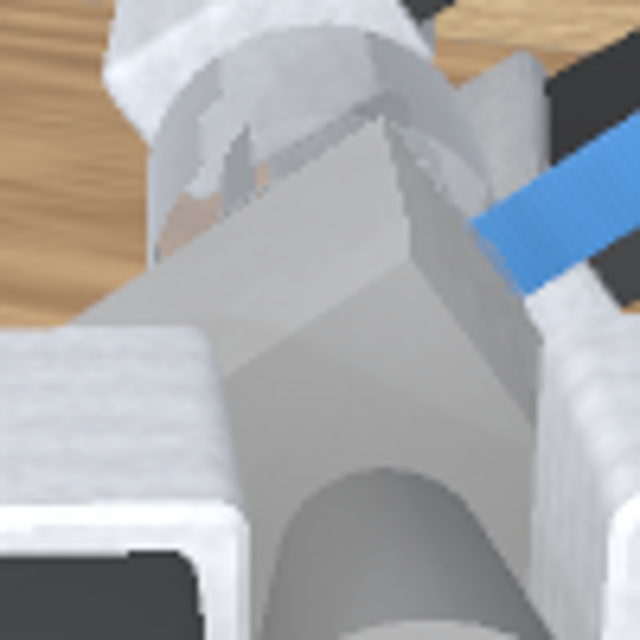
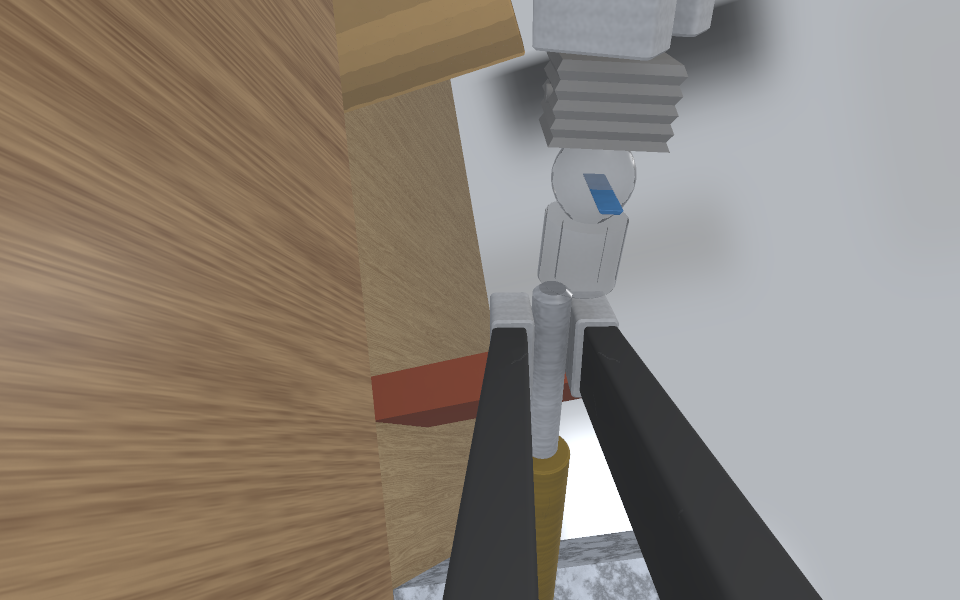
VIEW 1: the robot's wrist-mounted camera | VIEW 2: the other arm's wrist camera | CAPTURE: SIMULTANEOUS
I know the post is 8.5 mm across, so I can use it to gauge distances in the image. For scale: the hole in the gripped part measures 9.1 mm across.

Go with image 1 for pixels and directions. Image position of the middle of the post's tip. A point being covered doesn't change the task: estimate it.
(373, 237)
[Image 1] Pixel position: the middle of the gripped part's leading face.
(314, 184)
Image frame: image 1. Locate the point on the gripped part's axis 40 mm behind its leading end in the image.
(374, 519)
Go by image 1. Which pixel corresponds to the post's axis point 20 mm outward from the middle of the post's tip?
(421, 407)
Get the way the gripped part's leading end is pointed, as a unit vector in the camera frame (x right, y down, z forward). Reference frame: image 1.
[0.07, -0.37, 0.93]
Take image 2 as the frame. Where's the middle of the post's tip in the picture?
(552, 288)
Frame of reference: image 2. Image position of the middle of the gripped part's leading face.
(576, 278)
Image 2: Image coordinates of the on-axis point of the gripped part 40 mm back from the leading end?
(609, 78)
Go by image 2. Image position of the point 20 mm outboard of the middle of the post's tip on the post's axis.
(559, 200)
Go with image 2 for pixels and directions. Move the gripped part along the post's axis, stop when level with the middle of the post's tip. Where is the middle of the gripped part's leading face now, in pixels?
(575, 286)
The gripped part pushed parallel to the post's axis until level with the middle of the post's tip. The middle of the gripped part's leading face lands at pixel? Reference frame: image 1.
(310, 169)
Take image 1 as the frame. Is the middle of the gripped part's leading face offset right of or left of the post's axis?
left
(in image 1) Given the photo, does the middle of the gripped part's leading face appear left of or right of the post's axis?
left
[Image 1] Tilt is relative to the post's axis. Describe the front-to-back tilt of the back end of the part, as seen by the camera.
Leaning toward the camera
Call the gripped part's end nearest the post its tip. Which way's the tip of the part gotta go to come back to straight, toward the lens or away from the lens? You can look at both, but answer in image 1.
Toward
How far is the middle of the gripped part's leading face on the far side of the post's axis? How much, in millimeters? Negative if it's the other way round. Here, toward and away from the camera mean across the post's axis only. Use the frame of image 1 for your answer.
-4
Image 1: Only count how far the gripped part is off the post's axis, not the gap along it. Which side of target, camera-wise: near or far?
Near.
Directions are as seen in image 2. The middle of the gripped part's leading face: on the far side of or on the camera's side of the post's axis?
far side
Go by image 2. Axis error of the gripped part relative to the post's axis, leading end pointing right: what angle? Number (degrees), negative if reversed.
-3
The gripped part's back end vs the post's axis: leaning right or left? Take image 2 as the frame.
right
